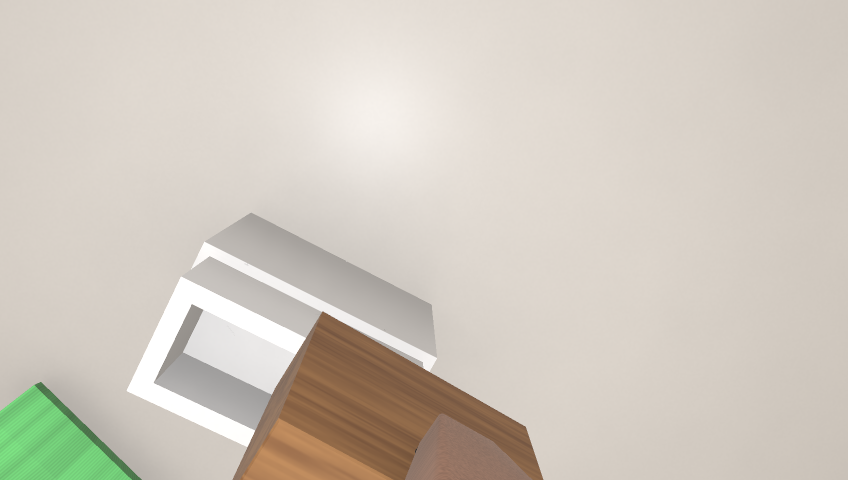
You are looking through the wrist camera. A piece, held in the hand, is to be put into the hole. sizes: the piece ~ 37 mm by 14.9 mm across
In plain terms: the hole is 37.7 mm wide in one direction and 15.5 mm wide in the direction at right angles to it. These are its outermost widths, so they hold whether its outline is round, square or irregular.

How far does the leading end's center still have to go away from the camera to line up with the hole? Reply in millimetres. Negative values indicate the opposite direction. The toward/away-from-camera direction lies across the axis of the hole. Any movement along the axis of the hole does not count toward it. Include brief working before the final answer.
Leading end at (401, 406), hole at (276, 393)
Gap along the axis ≈ 6.9 mm
Pushed straight in, it lands at (402, 387)
Its miss has a component of 34.8 px towards the camera
Scale that way ≈ 5.55 px/mm
Offset = 34.8 / 5.55 = 6.3 mm
Answer: 6.3
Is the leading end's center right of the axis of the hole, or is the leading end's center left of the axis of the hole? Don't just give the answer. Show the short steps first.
Leading end at (401, 406), hole at (276, 393)
Gap along the axis ≈ 6.9 mm
Pushed straight in, it lands at (402, 387)
Its miss has a component of 120.6 px right
Scale that way ≈ 5.97 px/mm
Offset = 120.6 / 5.97 = 20.2 mm
Answer: right
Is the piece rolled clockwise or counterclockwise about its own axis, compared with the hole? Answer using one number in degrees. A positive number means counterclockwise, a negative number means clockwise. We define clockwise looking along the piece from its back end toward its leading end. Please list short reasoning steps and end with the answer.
Across its leading end, its midline runs from (298, 349) to (499, 461)
Matched to the hole, that would run from (295, 355) to (503, 455)
So it's rolled about 4° clockwise
Answer: -4
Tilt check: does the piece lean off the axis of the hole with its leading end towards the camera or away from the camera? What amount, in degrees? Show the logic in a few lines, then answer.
If it were straight, the piece would be seen about 27° from end-on
It's seen about 28° from end-on
Its back end leans 28 - 27 = 1° away from the camera, so its leading end points towards the camera
Answer: towards, 1 degree
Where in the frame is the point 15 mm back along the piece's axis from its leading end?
(399, 462)
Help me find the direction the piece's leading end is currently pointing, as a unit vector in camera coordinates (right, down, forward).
[-0.02, -0.23, 0.97]
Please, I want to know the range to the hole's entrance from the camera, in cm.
11.0 cm
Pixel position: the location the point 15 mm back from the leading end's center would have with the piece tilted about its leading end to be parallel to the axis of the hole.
(400, 458)
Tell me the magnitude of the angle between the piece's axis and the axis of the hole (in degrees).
2 degrees
